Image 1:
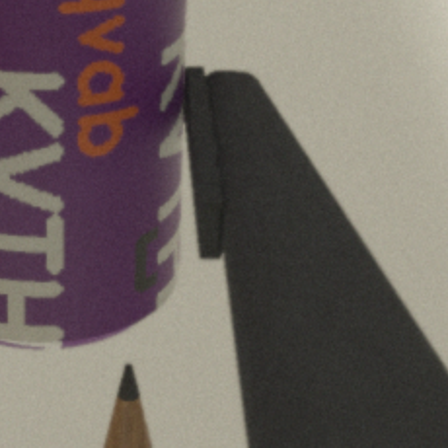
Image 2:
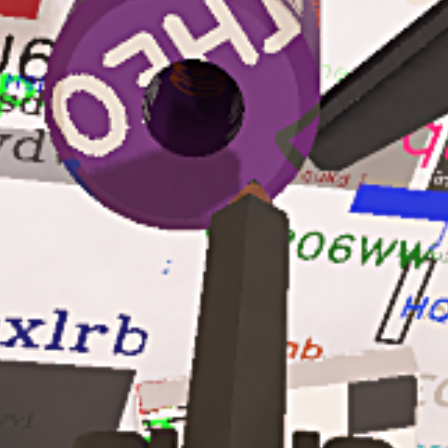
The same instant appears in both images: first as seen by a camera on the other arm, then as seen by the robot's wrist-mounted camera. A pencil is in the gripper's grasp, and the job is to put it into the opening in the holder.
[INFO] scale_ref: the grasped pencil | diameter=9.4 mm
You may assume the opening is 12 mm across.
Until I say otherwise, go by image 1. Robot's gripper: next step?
Shift the pencil 9 mm to the left and 2 mm away from the viewer. Then guide it straight in.

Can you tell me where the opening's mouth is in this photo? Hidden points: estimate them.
(52, 287)

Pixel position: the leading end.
(128, 365)

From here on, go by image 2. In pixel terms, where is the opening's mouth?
(193, 108)

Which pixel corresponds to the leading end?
(254, 183)

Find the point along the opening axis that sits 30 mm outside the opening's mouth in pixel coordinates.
(175, 196)

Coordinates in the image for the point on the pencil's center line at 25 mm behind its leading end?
(247, 267)

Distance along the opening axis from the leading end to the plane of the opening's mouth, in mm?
9 mm

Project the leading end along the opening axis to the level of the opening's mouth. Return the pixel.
(256, 157)

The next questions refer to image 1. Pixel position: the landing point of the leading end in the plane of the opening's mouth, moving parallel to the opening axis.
(129, 296)

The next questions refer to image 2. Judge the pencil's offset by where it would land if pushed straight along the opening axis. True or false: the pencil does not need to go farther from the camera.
True

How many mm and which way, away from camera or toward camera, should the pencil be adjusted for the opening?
5 mm toward the camera.
